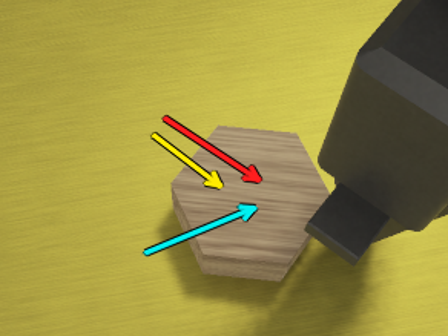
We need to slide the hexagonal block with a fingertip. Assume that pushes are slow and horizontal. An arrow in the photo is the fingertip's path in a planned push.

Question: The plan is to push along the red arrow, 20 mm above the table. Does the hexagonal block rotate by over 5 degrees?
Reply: Yes
